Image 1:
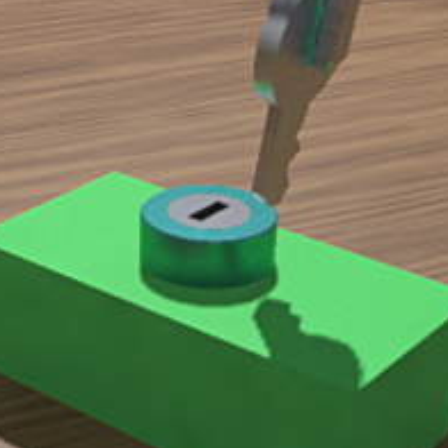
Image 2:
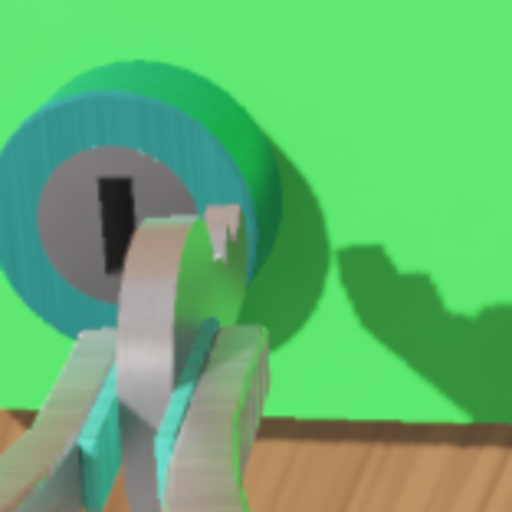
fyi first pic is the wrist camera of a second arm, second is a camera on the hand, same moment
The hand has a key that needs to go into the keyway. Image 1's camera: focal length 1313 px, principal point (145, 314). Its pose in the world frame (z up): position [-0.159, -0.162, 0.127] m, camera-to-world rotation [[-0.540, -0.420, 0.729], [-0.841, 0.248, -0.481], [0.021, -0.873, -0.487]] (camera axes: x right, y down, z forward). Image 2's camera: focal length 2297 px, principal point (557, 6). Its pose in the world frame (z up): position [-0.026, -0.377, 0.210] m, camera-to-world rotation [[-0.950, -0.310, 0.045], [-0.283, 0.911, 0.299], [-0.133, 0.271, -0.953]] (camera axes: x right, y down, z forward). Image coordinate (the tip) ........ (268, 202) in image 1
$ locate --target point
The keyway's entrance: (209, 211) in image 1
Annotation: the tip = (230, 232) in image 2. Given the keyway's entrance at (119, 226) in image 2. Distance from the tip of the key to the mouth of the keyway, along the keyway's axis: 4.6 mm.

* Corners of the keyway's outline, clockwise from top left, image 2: (97, 176), (132, 176), (140, 276), (106, 275)
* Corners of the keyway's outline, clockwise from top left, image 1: (186, 217), (217, 201), (231, 205), (200, 222)
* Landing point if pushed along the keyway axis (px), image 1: (267, 227)
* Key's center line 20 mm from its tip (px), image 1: (292, 95)
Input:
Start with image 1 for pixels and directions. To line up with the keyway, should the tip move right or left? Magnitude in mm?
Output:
10.3 mm left
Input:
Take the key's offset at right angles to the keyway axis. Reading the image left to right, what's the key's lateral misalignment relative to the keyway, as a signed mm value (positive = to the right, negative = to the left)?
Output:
+10.3 mm
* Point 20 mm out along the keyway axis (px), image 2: (39, 318)
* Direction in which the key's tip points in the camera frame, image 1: [-0.14, 0.83, 0.54]
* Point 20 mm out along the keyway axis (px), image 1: (214, 104)
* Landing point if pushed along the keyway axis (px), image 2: (245, 213)
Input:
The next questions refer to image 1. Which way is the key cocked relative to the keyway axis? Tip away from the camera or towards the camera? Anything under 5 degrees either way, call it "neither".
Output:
neither
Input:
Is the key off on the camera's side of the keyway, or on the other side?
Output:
the camera's side
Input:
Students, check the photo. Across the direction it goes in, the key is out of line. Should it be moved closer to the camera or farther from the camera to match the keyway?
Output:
Farther
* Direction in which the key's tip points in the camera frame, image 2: [0.00, -0.25, 0.97]
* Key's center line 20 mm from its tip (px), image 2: (194, 323)
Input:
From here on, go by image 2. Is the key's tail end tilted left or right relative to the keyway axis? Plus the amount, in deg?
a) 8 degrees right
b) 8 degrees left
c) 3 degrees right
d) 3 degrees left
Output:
a
